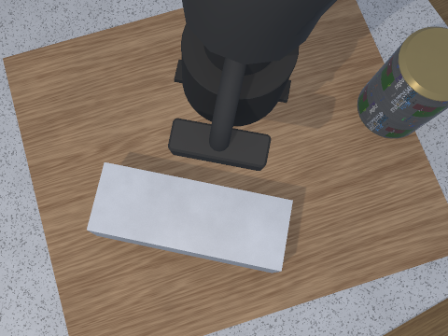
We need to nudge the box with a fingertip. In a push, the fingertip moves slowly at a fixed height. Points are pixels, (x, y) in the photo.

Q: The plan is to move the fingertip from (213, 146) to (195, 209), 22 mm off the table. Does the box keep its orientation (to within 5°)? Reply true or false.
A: true
